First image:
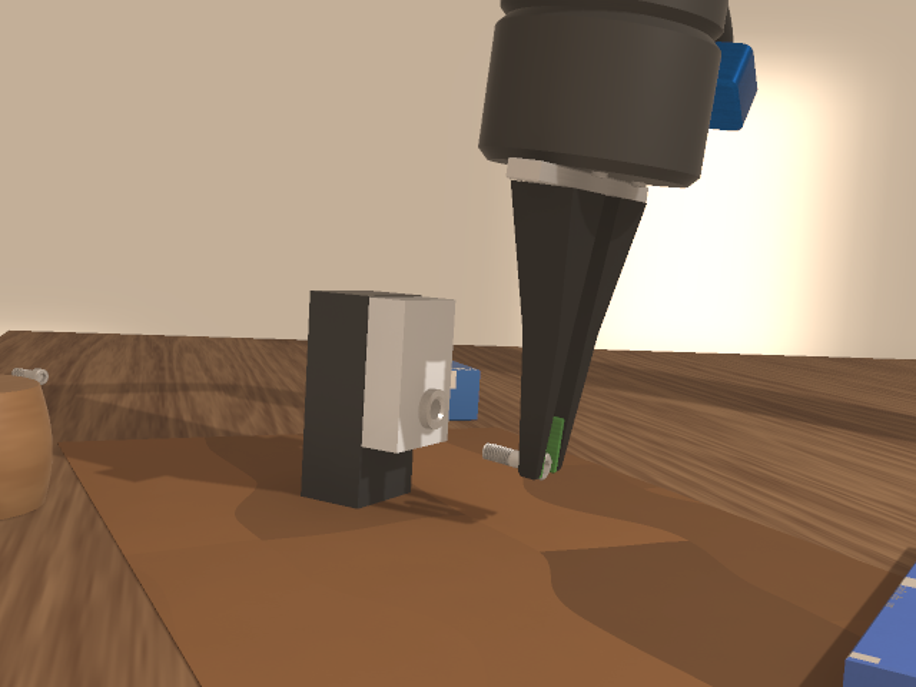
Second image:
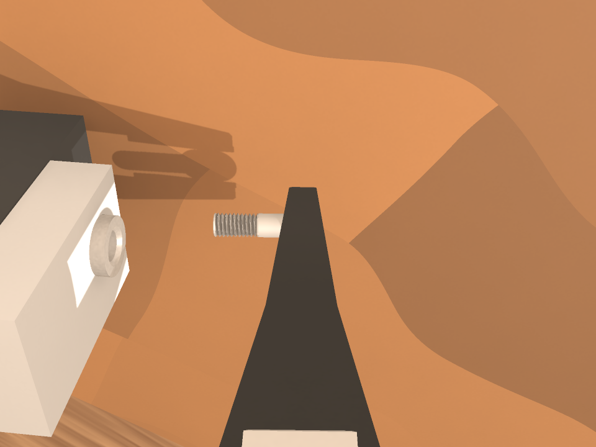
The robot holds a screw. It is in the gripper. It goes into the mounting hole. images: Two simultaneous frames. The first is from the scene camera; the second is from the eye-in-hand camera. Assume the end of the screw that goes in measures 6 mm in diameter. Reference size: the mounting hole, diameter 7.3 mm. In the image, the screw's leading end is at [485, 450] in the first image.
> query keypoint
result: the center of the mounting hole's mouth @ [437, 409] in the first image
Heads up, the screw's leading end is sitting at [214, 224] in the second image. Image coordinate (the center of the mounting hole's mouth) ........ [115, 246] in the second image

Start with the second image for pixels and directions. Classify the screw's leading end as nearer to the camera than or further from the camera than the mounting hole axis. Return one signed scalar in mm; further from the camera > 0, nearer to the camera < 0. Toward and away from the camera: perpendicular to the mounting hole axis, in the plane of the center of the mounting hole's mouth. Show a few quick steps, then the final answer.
The second image: tip at [214, 224], mounting hole at [115, 246]
The first image: tip at [485, 450], mounting hole at [437, 409]
Let g be the gap along the axis, d the offset away from the second image's camera, and s the offset downward in the second image
s ≈ -7.0 mm
In the second image it looks 22.7 mm out along the axis: 0.95 g + 0.32 d + 0.01 s = 22.7
In the first image it looks 11.4 mm across the axis (down is positive): 0.89 d - 0.47 s = 11.4
Solving: g = 20.9 mm, d = 9.1 mm
=> 9.1

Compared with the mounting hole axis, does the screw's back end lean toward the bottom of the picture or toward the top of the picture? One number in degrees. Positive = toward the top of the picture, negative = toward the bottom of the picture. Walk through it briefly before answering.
Tip at [214, 224]
10 mm back along its center line: [255, 225]
If it were straight, that would be at [255, 227]
The difference has a component of 2.8 px toward the top of the picture
At about 4.12 px/mm, that's 2.8 / 4.12 = 0.7 mm
Its back end leans asin(0.7 / 10) = 4° that way, so its tip points toward the bottom of the picture
=> 4

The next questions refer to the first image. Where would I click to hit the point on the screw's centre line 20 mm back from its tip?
[537, 464]

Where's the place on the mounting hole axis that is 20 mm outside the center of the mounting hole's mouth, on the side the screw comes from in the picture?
[486, 417]

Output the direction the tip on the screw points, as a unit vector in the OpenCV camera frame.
[-0.86, -0.19, 0.47]

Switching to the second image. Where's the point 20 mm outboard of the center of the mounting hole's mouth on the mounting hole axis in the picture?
[200, 253]

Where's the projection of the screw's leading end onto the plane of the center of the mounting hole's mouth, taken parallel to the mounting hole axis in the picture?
[130, 218]

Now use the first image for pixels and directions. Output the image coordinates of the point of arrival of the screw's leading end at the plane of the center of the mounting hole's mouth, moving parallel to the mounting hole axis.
[435, 441]

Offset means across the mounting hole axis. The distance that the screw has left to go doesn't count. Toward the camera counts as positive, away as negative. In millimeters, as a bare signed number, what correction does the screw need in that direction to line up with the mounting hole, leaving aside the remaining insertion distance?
2.1

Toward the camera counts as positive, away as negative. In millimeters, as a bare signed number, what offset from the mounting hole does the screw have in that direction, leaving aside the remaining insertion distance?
-2.1
